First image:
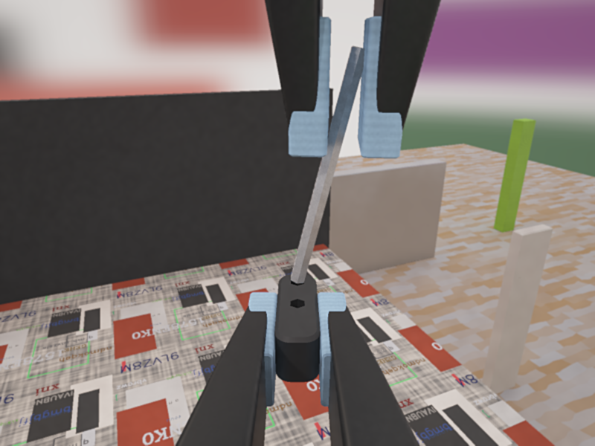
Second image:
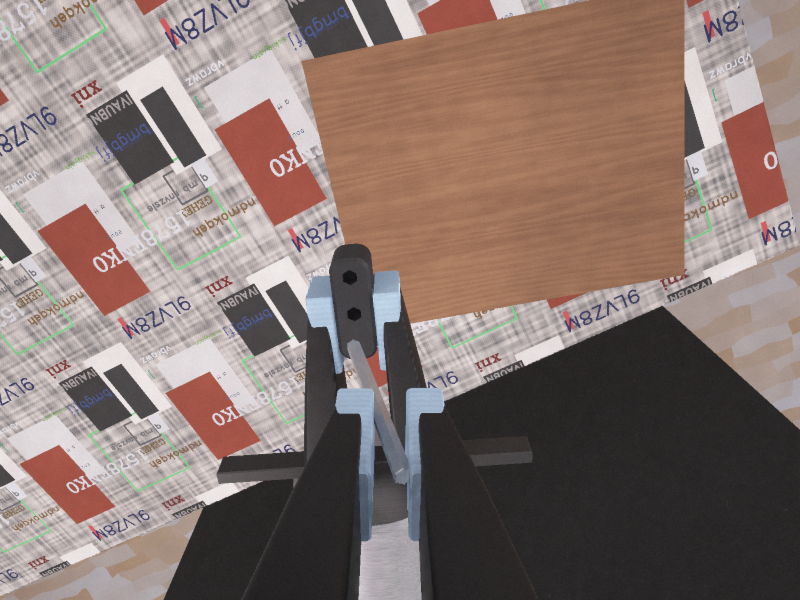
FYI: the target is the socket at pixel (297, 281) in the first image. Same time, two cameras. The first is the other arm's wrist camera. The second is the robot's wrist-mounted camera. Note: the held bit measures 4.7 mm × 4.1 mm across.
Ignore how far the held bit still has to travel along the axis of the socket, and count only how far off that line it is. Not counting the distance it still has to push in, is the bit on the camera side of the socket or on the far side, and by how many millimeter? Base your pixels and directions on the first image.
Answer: On the camera side, 19.3 mm.
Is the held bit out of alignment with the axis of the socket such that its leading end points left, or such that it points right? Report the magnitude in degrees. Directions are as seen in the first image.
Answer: left, 13°
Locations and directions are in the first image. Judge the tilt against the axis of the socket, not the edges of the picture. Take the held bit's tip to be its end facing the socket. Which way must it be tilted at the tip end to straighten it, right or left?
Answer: right
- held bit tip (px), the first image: (297,280)
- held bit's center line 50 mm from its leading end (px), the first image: (341,117)
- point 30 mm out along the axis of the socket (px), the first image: (297,203)
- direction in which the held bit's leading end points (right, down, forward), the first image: [-0.23, 0.90, 0.37]
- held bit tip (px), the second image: (353,345)
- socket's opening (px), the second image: (349,277)
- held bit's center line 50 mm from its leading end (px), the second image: (386,432)
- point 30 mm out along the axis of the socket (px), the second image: (342,315)
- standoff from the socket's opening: 12.2 mm
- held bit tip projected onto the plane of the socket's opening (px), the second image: (355,328)
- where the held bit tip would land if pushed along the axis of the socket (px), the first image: (297,313)
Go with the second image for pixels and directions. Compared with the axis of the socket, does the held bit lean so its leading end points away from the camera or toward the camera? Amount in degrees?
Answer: away, 4°
